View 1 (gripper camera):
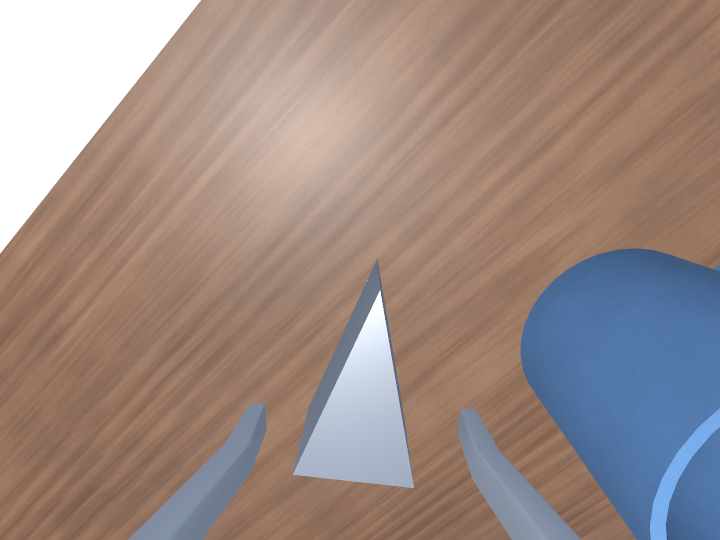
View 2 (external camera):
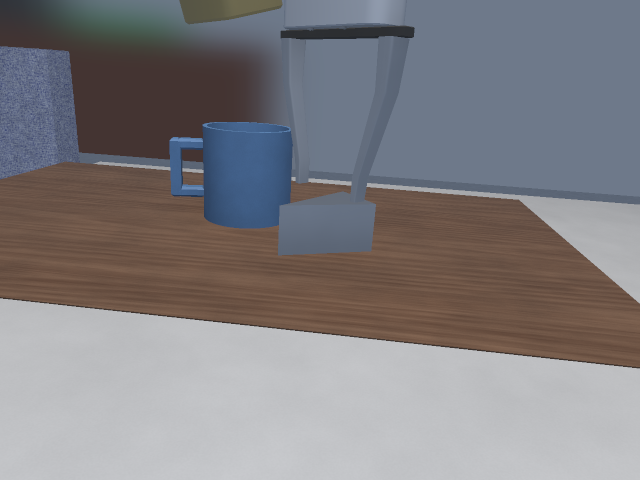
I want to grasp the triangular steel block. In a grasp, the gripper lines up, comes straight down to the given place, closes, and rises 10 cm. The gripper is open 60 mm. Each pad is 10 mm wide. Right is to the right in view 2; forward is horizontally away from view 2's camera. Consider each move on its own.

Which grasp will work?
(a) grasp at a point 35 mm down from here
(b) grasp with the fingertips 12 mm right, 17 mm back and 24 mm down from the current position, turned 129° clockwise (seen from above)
(a)

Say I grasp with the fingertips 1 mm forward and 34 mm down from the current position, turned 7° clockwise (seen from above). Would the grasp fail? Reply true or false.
false

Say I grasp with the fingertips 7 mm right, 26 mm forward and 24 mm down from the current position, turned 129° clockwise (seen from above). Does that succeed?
No.

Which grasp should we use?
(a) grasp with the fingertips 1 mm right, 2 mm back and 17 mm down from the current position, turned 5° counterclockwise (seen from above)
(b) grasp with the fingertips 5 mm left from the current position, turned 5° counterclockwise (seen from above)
(a)

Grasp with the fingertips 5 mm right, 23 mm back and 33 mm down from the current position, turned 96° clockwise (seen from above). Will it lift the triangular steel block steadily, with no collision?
No

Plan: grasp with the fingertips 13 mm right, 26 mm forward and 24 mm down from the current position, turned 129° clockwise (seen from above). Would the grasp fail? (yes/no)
yes

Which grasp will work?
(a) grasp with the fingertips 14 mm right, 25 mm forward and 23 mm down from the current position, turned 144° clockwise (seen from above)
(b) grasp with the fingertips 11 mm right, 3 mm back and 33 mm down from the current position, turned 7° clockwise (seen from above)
(b)

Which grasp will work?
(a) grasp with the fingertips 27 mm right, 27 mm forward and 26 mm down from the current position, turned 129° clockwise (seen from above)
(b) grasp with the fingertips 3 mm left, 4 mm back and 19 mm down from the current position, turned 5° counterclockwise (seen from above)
(b)

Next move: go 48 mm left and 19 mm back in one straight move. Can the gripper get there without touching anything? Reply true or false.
true
